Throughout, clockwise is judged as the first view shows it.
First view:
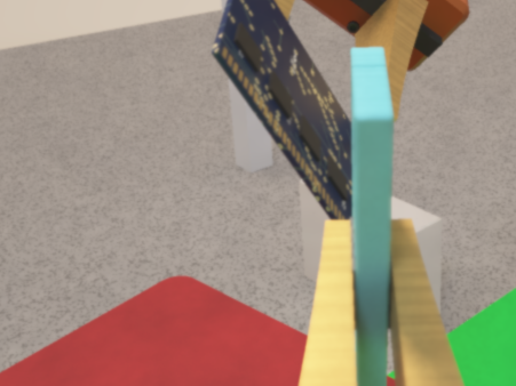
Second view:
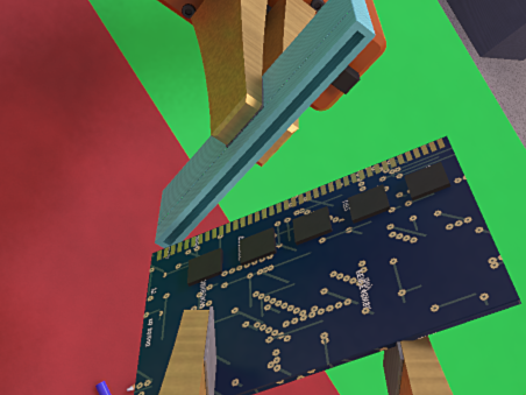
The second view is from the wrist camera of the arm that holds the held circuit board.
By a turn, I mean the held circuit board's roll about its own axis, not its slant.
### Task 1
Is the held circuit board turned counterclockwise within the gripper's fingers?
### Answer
No
